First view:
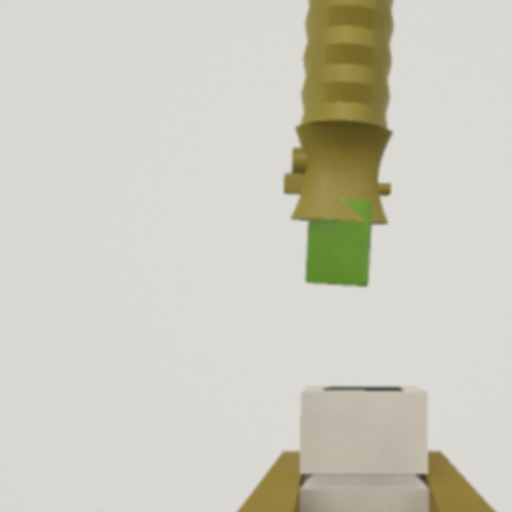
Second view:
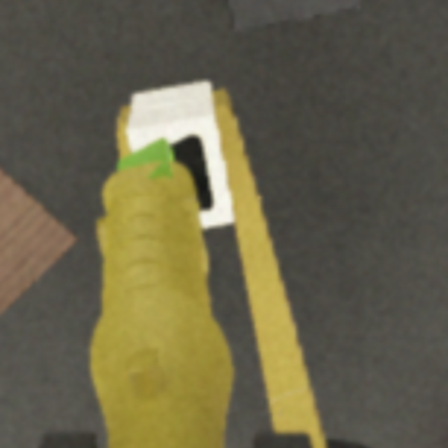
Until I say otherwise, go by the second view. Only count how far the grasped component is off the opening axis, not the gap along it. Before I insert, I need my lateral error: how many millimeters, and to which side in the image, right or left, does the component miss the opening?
6 mm, left
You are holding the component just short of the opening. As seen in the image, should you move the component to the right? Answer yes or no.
Yes
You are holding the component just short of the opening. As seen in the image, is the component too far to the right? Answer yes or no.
No
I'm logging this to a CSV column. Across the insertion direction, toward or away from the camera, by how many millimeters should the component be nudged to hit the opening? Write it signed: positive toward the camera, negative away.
-6
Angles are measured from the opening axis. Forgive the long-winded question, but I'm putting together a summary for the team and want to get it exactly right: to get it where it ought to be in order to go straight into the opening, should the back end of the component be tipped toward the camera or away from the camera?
Toward
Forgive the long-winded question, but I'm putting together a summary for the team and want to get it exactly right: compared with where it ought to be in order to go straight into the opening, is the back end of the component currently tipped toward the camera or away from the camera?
Away
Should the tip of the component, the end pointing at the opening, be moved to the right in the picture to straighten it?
Yes
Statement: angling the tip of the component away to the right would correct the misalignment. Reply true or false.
true
